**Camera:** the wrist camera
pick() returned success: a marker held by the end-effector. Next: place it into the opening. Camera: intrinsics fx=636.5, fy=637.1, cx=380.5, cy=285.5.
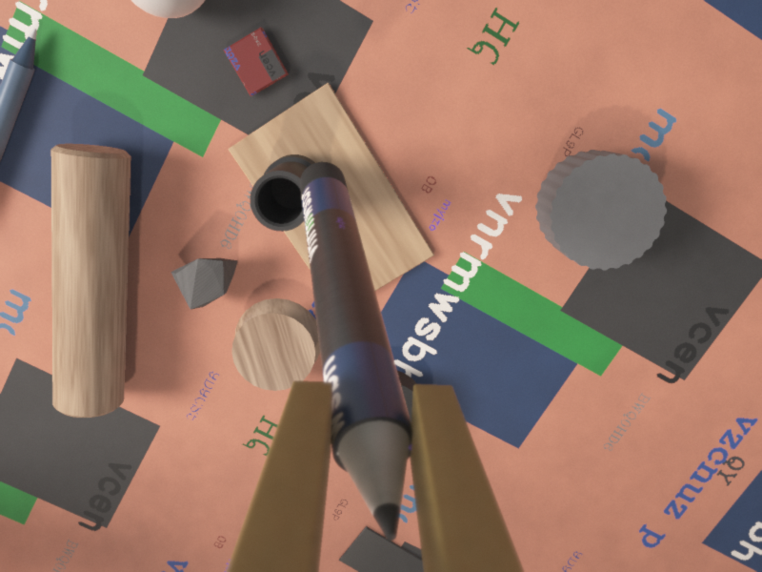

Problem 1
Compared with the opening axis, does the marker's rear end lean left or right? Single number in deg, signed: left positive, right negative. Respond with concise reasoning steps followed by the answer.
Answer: Leading end at (322, 182)
50 mm back along its center line: (336, 252)
If it were straight, that would be at (310, 203)
The difference has a component of 23.8 px right
At about 3.57 px/mm, that's 23.8 / 3.57 = 6.7 mm
Its rear end leans asin(6.7 / 50) = 8° that way, so its leading end points left
So: -8

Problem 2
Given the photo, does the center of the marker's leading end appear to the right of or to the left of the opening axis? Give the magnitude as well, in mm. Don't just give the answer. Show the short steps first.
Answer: Leading end at (322, 182), opening at (280, 201)
Gap along the axis ≈ 19.6 mm
Pushed straight in, it lands at (325, 175)
Its miss has a component of 46.3 px right
Scale that way ≈ 2.62 px/mm
Offset = 46.3 / 2.62 = 17.7 mm
So: 17.7 mm right

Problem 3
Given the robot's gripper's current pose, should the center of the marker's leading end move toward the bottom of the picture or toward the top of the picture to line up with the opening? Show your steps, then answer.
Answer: Leading end at (322, 182), opening at (280, 201)
Gap along the axis ≈ 19.6 mm
Pushed straight in, it lands at (325, 175)
Its miss has a component of 25.5 px toward the top of the picture
Scale that way ≈ 2.63 px/mm
Offset = 25.5 / 2.63 = 9.7 mm
So: down

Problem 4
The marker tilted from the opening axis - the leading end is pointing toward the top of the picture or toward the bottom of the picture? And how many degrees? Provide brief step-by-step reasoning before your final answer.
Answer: Leading end at (322, 182)
50 mm back along its center line: (336, 252)
If it were straight, that would be at (310, 203)
The difference has a component of 50.1 px toward the bottom of the picture
At about 3.51 px/mm, that's 50.1 / 3.51 = 14.3 mm
Its rear end leans asin(14.3 / 50) = 17° that way, so its leading end points toward the top of the picture
So: 17° up
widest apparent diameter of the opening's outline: 47 px
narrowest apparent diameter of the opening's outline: 45 px
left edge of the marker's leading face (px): (302, 183)
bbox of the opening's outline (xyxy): [257, 178, 303, 224]
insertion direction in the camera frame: [-0.02, -0.28, 0.96]
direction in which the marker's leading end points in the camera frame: [-0.15, -0.54, 0.83]
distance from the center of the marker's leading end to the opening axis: 20.2 mm
